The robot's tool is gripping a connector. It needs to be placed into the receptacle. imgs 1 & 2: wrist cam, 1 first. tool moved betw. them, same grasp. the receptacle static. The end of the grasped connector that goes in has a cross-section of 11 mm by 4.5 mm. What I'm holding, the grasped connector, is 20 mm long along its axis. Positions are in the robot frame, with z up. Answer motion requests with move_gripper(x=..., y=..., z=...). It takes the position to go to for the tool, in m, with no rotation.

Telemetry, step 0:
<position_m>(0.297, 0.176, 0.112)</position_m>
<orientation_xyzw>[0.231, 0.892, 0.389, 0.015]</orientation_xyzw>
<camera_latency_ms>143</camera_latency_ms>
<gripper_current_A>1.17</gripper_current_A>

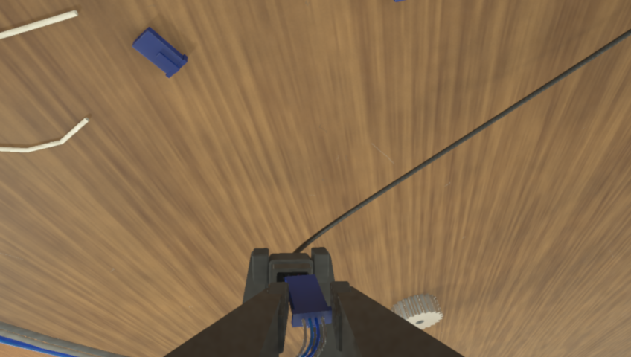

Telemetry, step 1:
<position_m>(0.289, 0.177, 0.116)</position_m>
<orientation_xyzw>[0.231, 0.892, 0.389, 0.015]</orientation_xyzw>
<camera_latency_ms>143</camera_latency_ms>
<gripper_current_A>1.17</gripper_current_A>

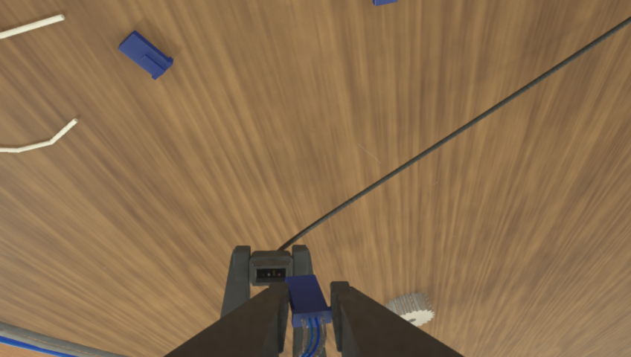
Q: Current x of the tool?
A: 0.289

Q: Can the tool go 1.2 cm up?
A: move_gripper(x=0.289, y=0.177, z=0.128)

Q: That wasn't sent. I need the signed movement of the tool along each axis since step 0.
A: (-0.008, 0.001, 0.004)

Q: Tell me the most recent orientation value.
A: [0.231, 0.892, 0.389, 0.015]
